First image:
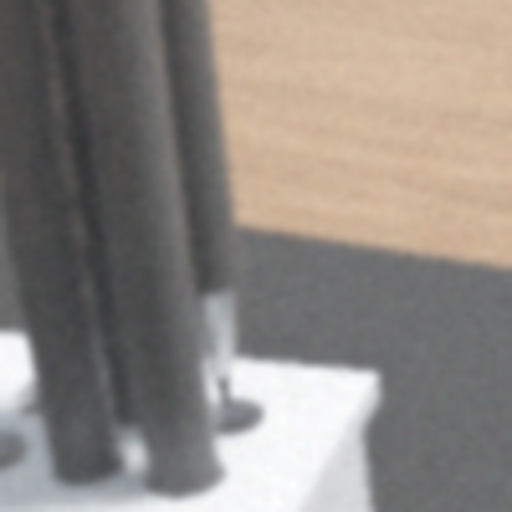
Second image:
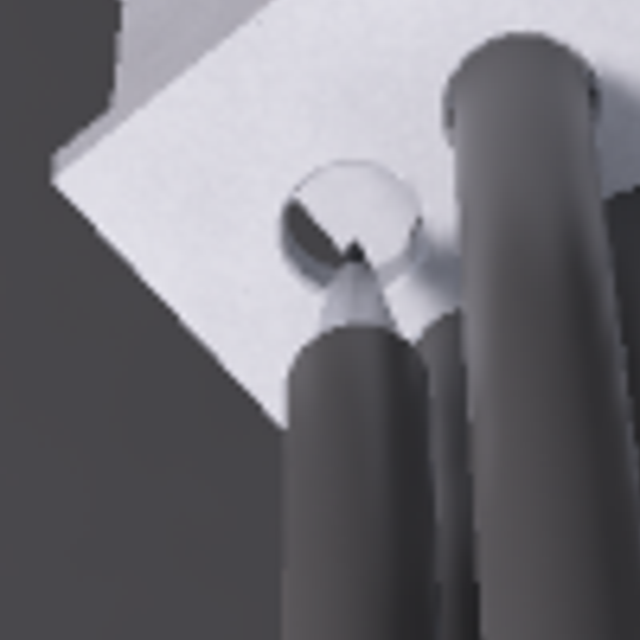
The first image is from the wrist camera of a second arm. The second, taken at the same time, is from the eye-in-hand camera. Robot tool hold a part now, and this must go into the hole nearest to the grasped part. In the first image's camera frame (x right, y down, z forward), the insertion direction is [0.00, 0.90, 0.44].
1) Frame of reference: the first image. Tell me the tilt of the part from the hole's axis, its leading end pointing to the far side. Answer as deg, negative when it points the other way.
0
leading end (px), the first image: (226, 402)
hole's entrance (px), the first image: (228, 416)
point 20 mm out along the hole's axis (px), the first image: (209, 293)
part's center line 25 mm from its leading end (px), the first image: (202, 245)
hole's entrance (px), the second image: (354, 232)
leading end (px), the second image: (354, 246)
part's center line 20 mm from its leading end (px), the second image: (357, 389)
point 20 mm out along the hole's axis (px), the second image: (356, 374)
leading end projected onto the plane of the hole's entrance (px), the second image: (354, 229)
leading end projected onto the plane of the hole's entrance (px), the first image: (228, 416)
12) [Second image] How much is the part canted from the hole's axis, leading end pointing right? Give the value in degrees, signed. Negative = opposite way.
0
